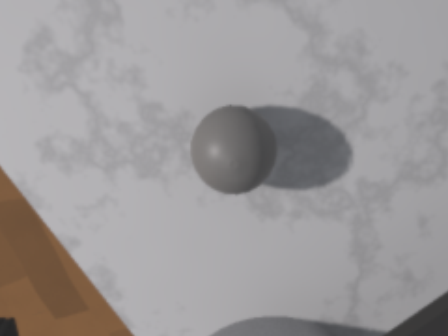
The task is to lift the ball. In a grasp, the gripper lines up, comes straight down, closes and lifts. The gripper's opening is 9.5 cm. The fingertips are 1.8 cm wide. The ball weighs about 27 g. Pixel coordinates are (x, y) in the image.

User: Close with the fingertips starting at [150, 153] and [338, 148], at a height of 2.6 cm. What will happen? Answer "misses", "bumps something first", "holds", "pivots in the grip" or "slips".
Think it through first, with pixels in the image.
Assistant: Way in: clear.
The fingers overlap it by 1.8 cm from their tips.
Width at the pads: 4.3 cm
Once gripped, the pads press on it about 10° from head-on.
Weight: about 27 g
Center of mass: [233, 150], 0.1 cm horizontally from the middle of where it's gripped
The pads can hold that.
Answer: holds
